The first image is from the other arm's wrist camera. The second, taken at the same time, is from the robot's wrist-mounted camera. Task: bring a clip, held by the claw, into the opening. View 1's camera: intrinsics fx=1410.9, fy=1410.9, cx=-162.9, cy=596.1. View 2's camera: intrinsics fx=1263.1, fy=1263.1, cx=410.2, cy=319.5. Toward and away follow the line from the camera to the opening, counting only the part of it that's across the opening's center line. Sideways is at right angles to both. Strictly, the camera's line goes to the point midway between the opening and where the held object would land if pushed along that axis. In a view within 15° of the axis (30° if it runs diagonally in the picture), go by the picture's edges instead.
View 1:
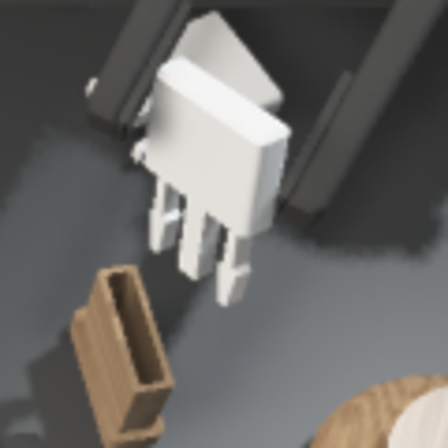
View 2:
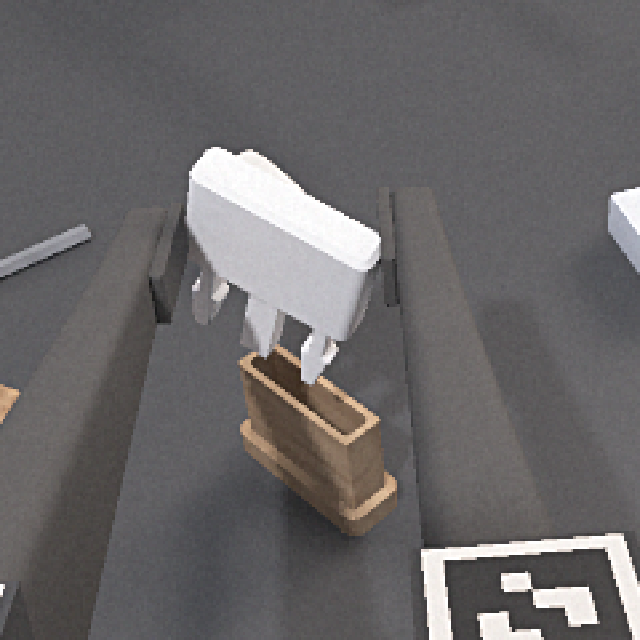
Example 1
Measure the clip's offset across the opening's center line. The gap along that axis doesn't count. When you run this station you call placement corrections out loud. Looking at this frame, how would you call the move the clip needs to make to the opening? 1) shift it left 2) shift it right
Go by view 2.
2
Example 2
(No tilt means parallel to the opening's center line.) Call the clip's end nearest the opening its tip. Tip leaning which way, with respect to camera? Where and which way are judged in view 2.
Away from the camera.
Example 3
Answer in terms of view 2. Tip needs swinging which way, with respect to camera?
Toward the camera.
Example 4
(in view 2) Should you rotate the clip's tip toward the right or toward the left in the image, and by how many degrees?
Toward the right, 12°
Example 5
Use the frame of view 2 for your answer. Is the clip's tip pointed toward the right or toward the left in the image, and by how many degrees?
Toward the left, 12°
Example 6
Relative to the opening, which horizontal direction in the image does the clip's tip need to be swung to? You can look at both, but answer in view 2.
Right
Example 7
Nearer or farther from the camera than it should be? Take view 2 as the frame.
nearer
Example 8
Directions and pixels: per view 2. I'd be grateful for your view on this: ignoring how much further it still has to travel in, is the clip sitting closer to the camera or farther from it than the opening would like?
closer
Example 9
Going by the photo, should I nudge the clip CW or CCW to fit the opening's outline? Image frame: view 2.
Nudge it 19° CW.
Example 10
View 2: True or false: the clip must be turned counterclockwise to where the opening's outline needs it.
False
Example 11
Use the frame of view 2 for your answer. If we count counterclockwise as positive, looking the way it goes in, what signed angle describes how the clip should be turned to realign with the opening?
-19°
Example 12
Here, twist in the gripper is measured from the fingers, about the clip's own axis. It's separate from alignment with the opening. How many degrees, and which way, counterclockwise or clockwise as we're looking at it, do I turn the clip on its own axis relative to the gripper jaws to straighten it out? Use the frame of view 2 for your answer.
31 degrees counterclockwise
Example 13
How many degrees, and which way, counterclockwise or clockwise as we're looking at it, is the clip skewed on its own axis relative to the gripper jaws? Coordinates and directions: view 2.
31 degrees clockwise
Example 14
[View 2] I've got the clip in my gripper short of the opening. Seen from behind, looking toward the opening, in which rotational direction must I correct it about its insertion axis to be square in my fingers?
Counter-clockwise
